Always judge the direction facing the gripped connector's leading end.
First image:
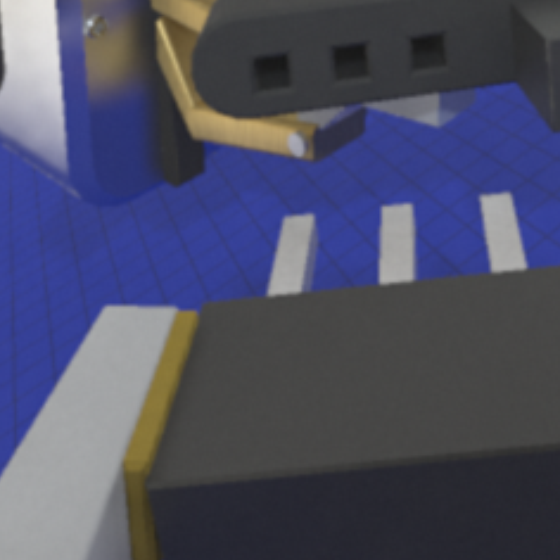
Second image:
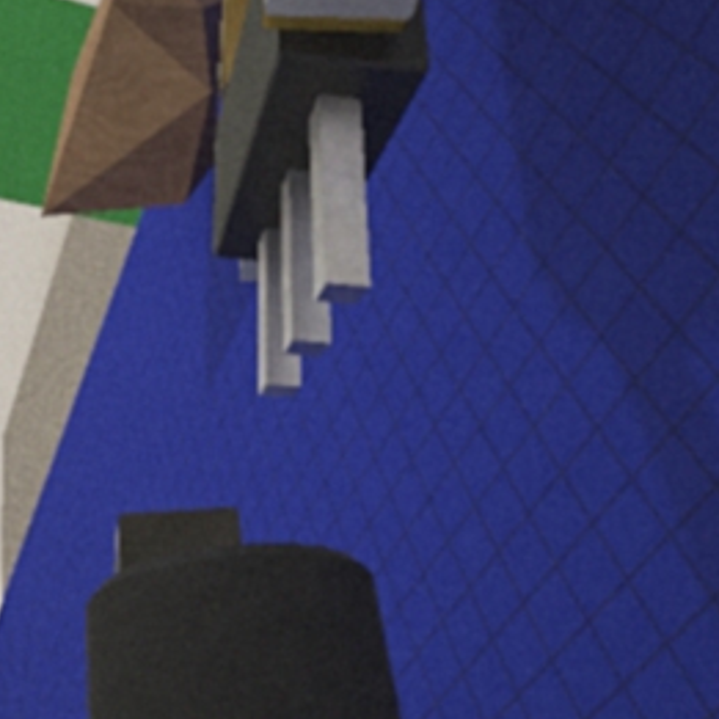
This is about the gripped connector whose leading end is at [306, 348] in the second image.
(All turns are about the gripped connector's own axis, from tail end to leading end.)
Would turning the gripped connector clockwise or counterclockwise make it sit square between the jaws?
counterclockwise

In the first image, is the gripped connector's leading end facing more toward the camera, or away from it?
away

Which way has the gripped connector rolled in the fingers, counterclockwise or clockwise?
clockwise
